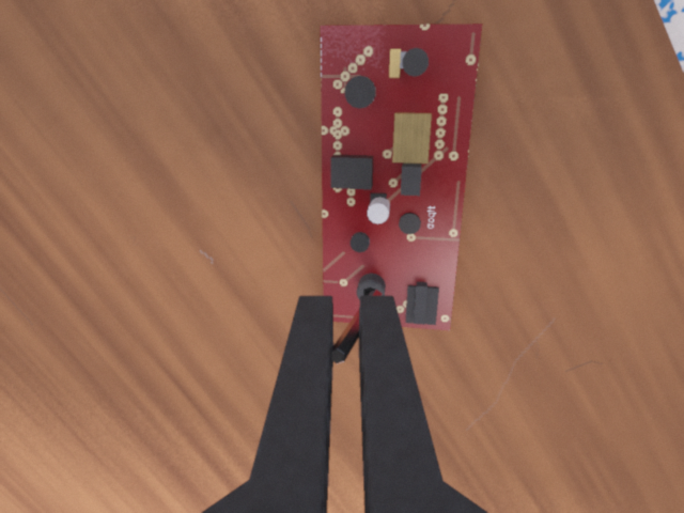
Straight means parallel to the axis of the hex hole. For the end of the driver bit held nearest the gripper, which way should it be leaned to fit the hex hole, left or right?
right
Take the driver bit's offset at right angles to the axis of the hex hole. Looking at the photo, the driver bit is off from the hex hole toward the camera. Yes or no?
Yes
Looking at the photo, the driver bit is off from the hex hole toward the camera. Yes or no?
Yes
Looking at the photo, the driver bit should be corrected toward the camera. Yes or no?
No
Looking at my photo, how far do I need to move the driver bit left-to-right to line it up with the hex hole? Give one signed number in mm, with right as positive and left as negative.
-1.5 mm
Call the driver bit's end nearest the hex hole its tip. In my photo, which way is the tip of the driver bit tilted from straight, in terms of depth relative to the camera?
Away from the camera
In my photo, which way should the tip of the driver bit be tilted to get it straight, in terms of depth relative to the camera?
Toward the camera
